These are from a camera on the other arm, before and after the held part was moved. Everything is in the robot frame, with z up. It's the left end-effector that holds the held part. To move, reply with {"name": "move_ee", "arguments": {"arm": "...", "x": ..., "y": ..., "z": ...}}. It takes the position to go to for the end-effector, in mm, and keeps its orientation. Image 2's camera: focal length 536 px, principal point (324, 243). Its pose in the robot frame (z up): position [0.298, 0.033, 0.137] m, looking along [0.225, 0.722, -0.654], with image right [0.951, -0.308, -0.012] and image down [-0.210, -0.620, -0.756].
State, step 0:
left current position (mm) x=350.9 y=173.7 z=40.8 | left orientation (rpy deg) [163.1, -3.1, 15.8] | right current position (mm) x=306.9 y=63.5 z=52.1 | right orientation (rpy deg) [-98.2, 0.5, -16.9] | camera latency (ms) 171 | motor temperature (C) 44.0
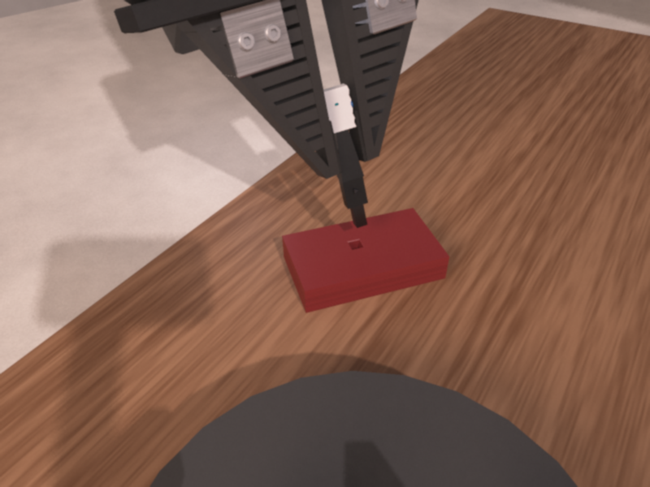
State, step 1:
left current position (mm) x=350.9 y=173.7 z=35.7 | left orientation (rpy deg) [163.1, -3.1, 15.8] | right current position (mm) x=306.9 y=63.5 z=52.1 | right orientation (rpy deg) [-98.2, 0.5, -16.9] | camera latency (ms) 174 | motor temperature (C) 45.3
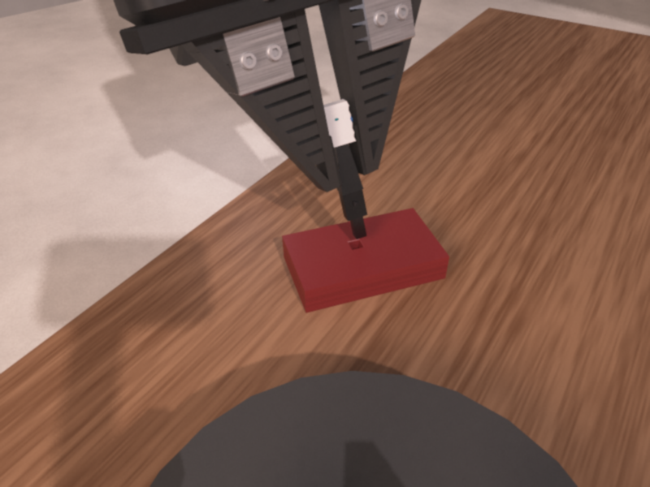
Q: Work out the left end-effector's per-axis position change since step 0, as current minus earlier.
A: x=0.0 y=0.0 z=-5.1
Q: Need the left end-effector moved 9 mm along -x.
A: {"name": "move_ee", "arguments": {"arm": "left", "x": 341.9, "y": 173.7, "z": 35.7}}
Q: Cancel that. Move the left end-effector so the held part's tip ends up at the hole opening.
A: {"name": "move_ee", "arguments": {"arm": "left", "x": 349.4, "y": 173.7, "z": 32.2}}
